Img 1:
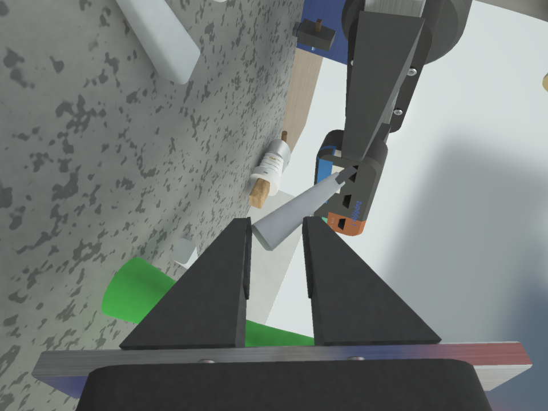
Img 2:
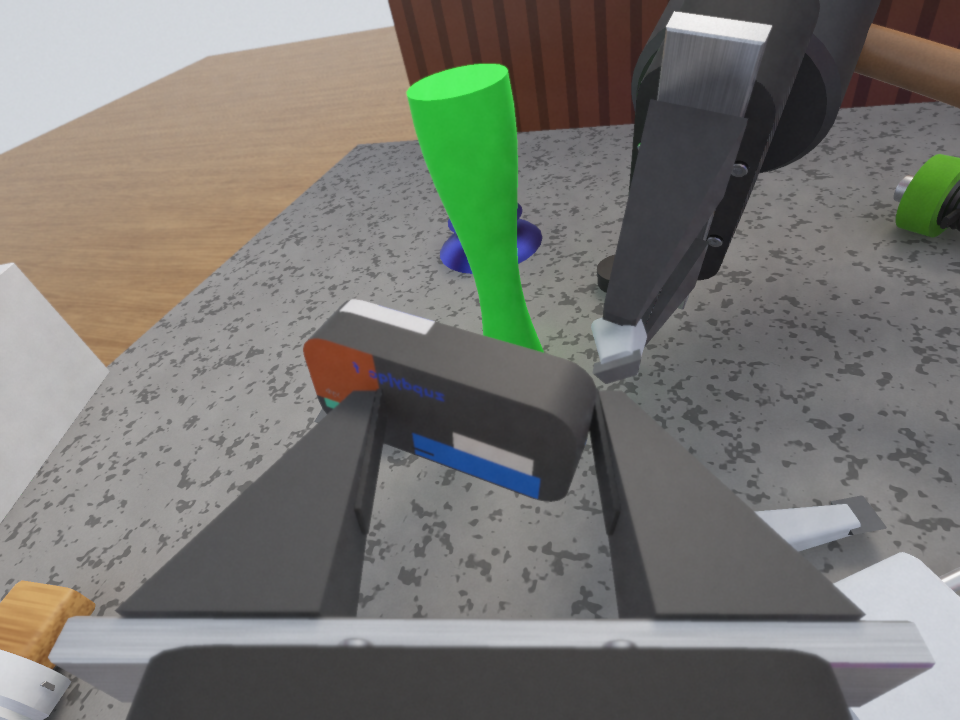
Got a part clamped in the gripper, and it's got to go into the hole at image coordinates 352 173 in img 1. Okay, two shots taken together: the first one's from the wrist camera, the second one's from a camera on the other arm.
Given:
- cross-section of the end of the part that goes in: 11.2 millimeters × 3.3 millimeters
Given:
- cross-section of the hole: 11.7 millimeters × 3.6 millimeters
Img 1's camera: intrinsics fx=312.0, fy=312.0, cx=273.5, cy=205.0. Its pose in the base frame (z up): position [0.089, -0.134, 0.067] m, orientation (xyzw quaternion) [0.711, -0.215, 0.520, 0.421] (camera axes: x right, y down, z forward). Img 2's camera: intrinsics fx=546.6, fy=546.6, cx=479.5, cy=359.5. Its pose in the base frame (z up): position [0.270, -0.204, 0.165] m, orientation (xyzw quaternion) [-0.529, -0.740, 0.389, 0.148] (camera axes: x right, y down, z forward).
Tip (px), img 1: (349, 170)
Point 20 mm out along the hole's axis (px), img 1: (340, 205)
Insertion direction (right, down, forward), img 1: [0.39, -0.73, 0.56]
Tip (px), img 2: (619, 373)
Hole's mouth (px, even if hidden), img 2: (551, 389)
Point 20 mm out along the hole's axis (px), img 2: (577, 332)
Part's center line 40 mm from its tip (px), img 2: (618, 335)
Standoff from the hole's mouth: 11.1 mm
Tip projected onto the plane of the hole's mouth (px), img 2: (606, 408)
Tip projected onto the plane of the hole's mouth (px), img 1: (356, 153)
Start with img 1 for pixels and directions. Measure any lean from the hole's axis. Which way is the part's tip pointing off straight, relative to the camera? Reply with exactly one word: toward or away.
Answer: toward
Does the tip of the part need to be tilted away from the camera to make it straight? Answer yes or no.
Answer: yes
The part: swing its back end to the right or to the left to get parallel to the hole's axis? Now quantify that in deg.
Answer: Right, 28°
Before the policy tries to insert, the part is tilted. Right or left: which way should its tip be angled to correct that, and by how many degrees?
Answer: Left, 28 degrees
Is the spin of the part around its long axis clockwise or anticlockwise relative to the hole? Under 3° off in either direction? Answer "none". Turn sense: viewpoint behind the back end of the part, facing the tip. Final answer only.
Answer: Clockwise
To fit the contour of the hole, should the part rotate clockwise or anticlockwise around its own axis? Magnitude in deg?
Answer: Anticlockwise, 31°
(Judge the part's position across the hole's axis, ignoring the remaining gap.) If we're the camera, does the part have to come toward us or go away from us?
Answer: away from us
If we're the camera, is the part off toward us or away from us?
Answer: toward us
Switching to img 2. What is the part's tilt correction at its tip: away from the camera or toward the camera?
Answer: The tip needs 30° away from the camera.
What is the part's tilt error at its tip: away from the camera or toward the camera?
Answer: The tip is off by 30° toward the camera.
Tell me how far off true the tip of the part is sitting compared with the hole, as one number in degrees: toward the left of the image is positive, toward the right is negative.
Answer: -3°
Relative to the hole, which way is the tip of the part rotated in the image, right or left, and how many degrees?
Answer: Right, 3 degrees
